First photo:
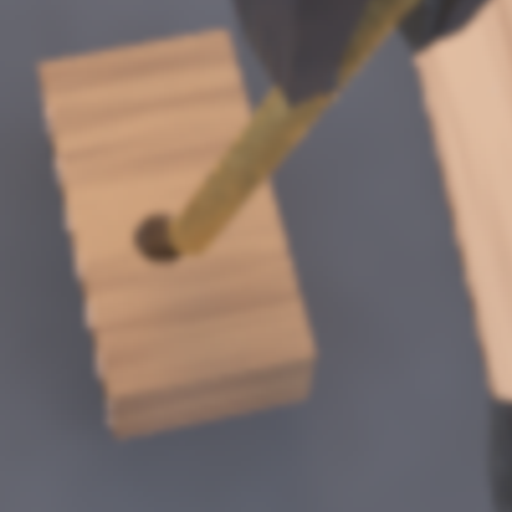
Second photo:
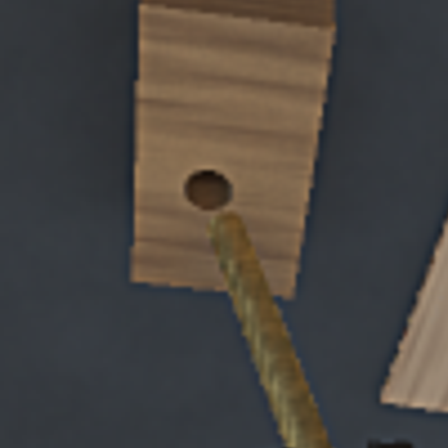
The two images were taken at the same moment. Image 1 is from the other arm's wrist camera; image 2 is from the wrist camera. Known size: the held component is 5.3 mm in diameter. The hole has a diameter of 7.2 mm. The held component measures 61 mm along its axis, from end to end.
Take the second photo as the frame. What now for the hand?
Tilt the held component's tail end 19 degrees left and 4 degrees towards the camera, pivoting on its leading end. Shift the held component 2.6 mm left and 2.5 mm towards the camera. Then slide it straight in.
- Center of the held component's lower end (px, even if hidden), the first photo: (187, 238)
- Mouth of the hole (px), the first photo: (162, 237)
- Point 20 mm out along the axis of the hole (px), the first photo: (159, 159)
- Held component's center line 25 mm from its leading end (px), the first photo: (263, 143)
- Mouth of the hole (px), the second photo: (208, 190)
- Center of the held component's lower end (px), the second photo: (223, 221)
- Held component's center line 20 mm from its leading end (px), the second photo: (262, 323)
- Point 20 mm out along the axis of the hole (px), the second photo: (198, 281)
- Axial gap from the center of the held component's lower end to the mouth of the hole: 3.7 mm
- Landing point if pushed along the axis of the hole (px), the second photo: (225, 206)
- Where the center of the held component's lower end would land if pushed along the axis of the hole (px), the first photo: (187, 251)
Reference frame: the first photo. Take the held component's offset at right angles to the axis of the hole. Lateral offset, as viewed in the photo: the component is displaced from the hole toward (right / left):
Right
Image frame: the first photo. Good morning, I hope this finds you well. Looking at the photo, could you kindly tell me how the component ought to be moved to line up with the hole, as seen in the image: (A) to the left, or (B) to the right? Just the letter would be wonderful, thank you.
A
